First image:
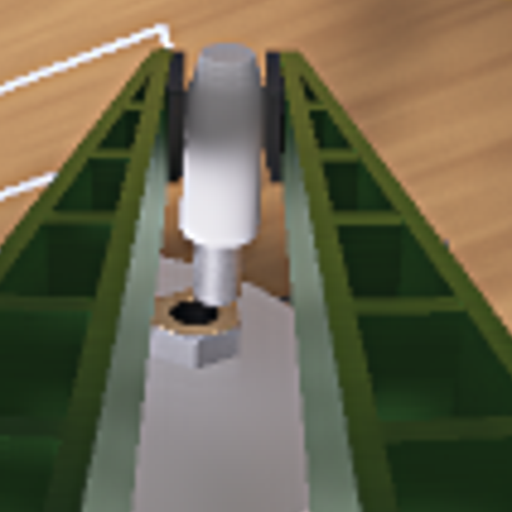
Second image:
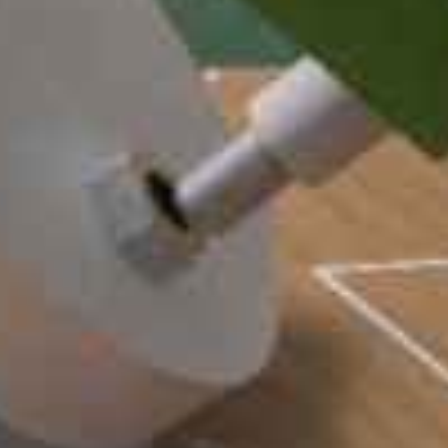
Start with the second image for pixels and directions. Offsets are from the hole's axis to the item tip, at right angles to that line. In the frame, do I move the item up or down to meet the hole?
up
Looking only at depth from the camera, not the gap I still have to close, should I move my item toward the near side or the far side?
Toward the far side.
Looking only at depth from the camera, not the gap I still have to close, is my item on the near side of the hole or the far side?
It's on the near side.
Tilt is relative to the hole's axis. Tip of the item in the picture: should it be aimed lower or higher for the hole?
higher
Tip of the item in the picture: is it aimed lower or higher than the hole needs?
lower
